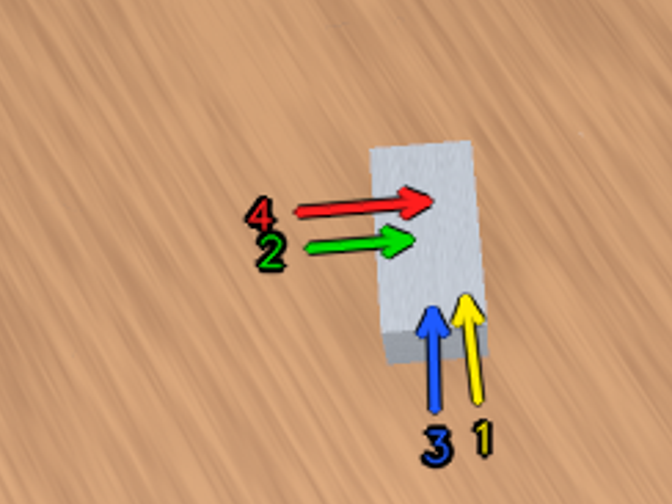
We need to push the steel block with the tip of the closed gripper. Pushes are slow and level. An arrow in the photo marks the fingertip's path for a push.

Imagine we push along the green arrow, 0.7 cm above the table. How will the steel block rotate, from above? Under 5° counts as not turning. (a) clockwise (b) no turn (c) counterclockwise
a
